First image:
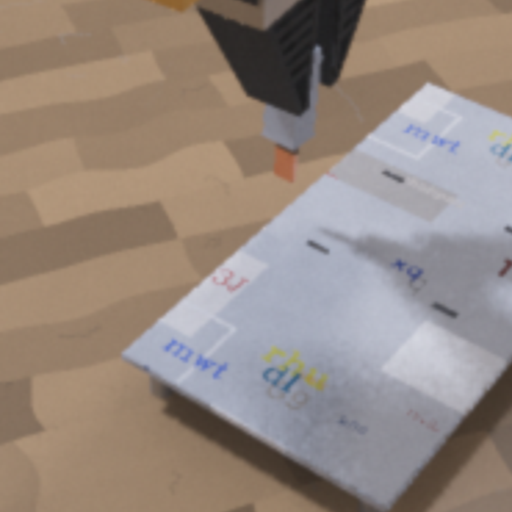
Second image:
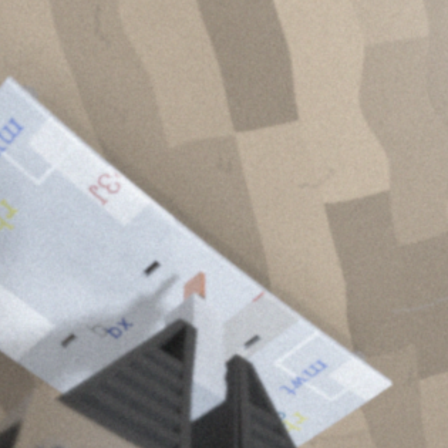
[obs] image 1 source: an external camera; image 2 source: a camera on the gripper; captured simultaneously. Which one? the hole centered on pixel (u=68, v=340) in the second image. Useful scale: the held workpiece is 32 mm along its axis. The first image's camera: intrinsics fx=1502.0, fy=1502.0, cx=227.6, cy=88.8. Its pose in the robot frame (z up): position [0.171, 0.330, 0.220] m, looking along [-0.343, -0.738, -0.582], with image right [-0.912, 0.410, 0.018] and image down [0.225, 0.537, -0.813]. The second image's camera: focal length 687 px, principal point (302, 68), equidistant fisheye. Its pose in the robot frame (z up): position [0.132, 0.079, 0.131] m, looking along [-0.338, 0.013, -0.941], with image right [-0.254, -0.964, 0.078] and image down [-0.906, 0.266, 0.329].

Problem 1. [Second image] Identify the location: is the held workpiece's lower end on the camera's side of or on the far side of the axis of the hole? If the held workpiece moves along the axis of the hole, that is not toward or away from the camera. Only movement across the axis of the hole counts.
camera's side
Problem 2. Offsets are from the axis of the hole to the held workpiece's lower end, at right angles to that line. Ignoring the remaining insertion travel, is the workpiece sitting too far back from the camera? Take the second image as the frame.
No.
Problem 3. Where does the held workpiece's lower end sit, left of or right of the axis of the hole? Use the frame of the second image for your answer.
right
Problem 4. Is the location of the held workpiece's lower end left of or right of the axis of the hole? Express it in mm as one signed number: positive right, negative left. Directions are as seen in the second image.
23.5
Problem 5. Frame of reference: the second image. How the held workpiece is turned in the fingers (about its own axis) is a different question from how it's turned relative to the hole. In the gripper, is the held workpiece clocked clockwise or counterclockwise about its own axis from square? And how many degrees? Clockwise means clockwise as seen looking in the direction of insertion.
clockwise, 5 deg
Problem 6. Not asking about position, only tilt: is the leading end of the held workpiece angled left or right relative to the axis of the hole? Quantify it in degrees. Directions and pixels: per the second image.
left, 2 deg
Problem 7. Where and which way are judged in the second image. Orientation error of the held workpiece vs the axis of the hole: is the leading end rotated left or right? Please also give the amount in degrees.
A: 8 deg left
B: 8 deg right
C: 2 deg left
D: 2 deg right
C
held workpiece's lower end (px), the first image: (284, 177)
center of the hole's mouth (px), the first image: (445, 310)
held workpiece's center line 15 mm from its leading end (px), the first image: (289, 118)
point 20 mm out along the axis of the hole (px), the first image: (456, 234)
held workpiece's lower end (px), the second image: (194, 278)
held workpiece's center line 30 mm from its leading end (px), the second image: (192, 392)
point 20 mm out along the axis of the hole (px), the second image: (50, 401)
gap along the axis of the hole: 10.8 mm
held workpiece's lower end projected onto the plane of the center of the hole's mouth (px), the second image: (197, 248)
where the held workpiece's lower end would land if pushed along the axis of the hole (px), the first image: (282, 216)
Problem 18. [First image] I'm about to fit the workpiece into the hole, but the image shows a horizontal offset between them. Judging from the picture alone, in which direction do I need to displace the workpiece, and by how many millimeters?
Right, 35.0 mm.
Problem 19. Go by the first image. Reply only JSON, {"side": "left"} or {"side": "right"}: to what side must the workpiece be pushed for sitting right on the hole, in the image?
{"side": "right"}
